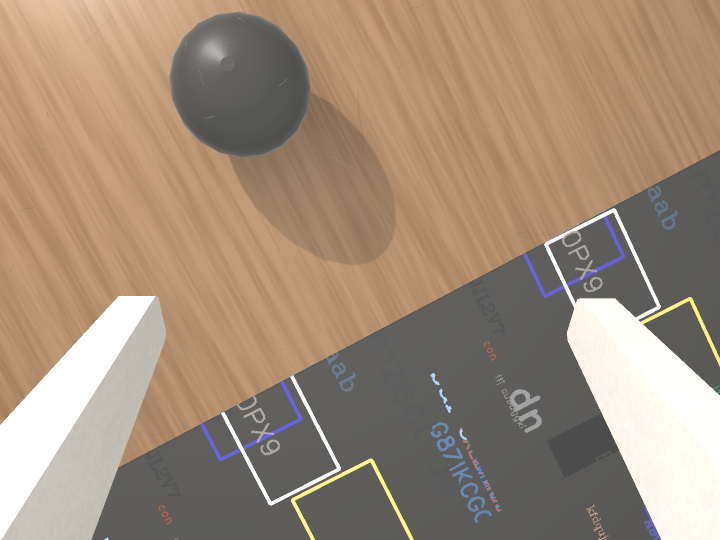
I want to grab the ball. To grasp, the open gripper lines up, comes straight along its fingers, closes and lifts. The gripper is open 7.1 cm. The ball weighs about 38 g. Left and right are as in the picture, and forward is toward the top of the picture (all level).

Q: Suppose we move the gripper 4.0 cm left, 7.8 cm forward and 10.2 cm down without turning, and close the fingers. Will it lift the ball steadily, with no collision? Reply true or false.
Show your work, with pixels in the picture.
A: Open fingertips: (141, 61) and (340, 66)
Their height above the table: 2.7 cm
Way in: clear.
The fingers overlap it by 2.6 cm from their tips.
Width at the pads: 4.8 cm
Once gripped, the pads press on it about 15° from head-on.
Weight: about 38 g
Center of mass: (242, 87)
The pads can hold that.
Answer: true

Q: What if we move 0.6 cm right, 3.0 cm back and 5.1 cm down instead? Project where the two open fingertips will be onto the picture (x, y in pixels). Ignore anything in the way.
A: (249, 400) and (507, 399)

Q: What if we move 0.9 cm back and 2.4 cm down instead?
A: (200, 341) and (523, 342)

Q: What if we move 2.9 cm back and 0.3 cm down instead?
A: (171, 475) and (561, 471)

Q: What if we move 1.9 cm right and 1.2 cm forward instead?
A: (272, 245) and (677, 248)
